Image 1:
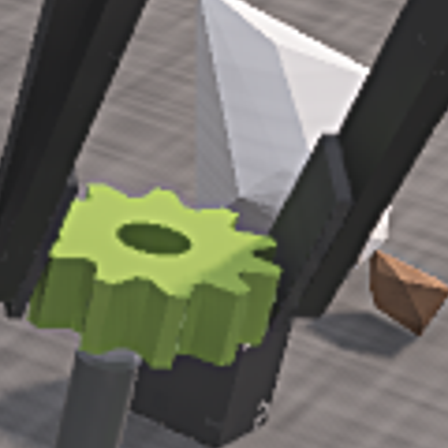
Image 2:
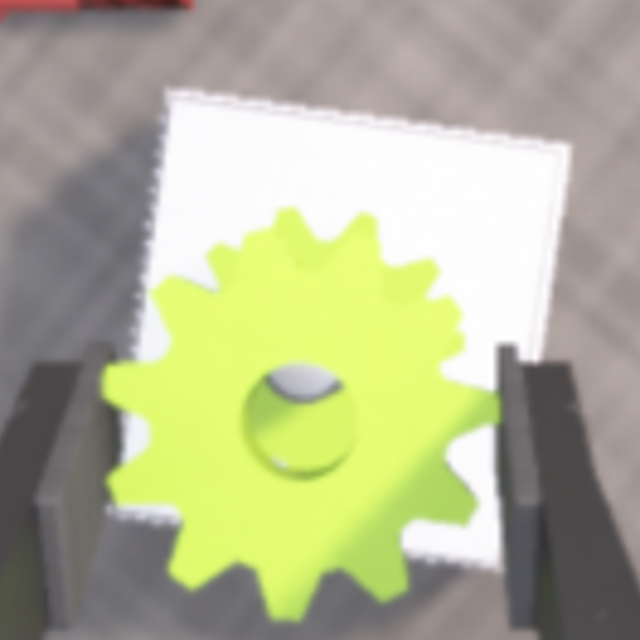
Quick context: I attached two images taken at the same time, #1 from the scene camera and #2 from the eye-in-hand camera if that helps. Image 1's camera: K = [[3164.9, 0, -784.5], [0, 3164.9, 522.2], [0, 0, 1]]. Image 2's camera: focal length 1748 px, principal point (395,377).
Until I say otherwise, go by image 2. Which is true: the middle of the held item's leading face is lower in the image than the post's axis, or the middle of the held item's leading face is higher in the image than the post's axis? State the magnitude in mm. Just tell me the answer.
lower, 5 mm
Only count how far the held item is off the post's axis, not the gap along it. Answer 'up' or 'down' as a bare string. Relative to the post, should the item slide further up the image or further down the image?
up
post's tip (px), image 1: (109,350)
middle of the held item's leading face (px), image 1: (136,309)
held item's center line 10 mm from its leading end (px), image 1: (151,247)
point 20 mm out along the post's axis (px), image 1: (138,230)
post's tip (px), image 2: (304,359)
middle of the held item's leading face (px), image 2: (305,415)
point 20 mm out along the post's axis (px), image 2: (292,365)
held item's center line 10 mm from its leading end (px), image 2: (300,421)
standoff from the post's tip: 10 mm
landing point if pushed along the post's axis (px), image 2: (310,409)
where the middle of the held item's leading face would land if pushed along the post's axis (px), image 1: (122,367)
